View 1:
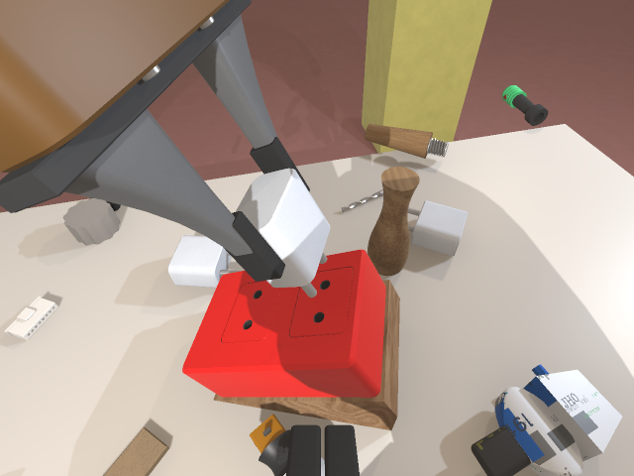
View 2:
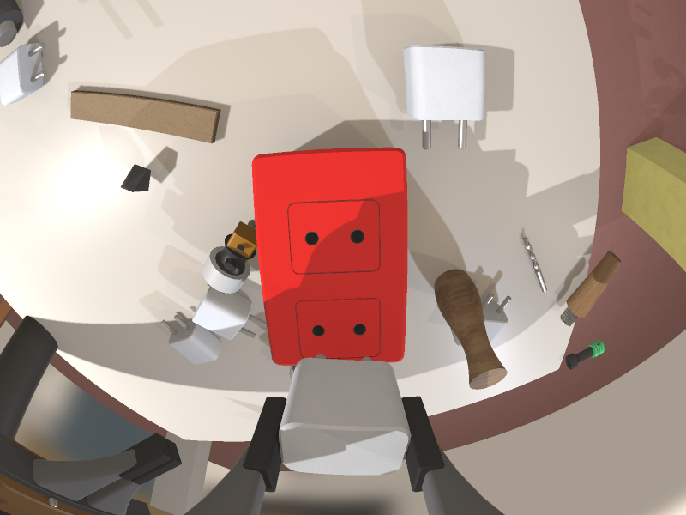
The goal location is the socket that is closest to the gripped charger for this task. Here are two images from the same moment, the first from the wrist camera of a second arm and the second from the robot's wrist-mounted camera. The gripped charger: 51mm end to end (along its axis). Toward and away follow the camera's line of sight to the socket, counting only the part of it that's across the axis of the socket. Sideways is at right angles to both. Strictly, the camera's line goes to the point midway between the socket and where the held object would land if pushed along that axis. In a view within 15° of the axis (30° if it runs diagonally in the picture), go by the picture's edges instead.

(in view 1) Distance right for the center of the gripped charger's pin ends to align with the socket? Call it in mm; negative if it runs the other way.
-5.7
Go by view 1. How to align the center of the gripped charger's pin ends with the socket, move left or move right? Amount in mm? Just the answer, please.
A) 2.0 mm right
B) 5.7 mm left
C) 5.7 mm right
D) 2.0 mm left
B
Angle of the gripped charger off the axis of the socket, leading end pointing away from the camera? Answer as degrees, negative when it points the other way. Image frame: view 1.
0
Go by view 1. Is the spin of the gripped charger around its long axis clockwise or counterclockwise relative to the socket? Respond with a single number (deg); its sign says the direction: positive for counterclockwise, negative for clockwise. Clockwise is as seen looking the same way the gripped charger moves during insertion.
-6
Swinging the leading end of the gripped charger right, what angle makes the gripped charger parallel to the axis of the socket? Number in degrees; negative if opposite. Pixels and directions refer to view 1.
0
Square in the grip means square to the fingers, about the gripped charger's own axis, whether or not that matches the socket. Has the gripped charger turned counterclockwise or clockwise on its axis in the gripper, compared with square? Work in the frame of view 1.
Clockwise
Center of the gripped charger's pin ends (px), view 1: (318, 276)
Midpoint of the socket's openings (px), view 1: (321, 300)
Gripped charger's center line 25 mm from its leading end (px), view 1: (292, 242)
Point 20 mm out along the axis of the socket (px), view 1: (303, 277)
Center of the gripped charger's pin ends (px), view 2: (343, 359)
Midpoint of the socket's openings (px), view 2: (338, 330)
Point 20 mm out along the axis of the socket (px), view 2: (338, 352)
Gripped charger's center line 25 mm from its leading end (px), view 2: (343, 397)
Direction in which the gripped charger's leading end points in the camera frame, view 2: [0.00, -0.22, 0.98]
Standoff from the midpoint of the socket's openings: 16.1 mm
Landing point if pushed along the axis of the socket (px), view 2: (343, 341)
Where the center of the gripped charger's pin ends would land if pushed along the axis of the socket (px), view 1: (332, 295)
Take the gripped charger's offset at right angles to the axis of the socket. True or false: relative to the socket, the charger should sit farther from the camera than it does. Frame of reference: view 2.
False
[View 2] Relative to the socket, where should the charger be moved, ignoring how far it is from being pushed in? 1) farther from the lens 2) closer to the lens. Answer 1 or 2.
2
